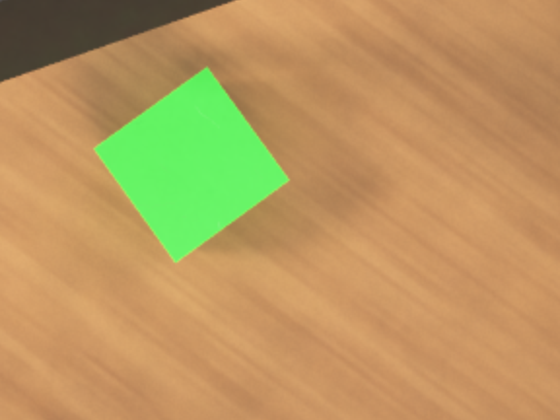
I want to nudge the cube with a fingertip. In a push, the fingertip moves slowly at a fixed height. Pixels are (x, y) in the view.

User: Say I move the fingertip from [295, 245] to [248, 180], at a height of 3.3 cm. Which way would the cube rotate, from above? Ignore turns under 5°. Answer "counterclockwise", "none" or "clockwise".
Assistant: counterclockwise
